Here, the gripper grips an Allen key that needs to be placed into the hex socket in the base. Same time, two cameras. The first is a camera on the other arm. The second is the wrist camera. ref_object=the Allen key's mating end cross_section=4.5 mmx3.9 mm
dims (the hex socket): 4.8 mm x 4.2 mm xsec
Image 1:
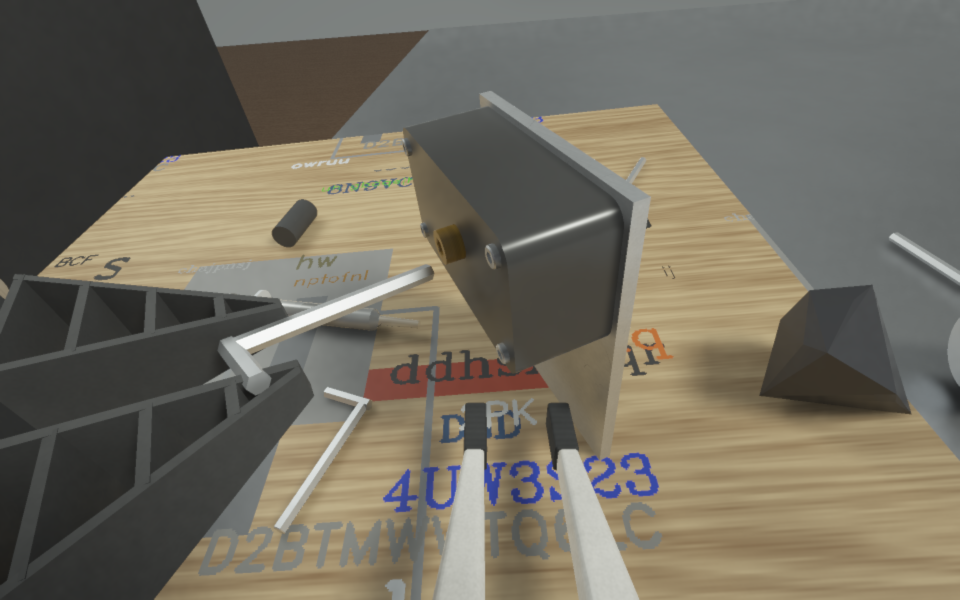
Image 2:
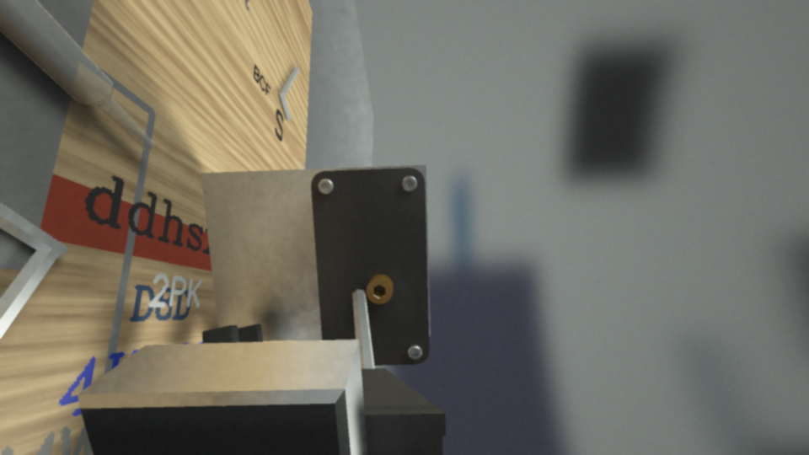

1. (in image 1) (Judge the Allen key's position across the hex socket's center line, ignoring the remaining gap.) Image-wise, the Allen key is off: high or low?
Low

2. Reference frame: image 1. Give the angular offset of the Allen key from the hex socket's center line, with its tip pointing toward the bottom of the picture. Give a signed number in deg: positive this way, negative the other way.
-2.2

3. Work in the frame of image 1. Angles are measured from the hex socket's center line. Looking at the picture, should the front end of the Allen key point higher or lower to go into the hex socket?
lower

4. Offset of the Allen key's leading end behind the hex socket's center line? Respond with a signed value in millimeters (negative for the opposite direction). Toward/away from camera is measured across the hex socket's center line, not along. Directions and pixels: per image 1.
4.4

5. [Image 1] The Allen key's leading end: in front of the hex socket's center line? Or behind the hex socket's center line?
Behind

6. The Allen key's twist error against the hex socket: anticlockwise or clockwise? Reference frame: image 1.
The twist error is anticlockwise.

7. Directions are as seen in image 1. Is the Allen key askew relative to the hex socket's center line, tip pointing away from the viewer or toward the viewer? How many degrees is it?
Away, 20.9 degrees

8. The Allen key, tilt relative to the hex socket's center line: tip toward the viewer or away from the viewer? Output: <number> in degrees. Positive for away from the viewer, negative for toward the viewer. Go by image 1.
20.9
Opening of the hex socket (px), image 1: (439, 247)
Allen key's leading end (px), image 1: (430, 271)
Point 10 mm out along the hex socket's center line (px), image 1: (402, 259)
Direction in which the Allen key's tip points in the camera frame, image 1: [0.75, -0.35, 0.55]
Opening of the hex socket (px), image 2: (379, 291)
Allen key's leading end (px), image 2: (358, 294)
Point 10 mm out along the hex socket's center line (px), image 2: (376, 301)
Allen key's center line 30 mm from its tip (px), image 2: (365, 362)
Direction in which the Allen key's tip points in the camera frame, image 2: [-0.18, -0.43, 0.88]
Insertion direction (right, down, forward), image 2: [0.01, -0.14, 0.99]
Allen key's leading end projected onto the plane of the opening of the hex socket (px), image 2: (360, 290)
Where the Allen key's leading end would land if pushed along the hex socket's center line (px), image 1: (443, 267)
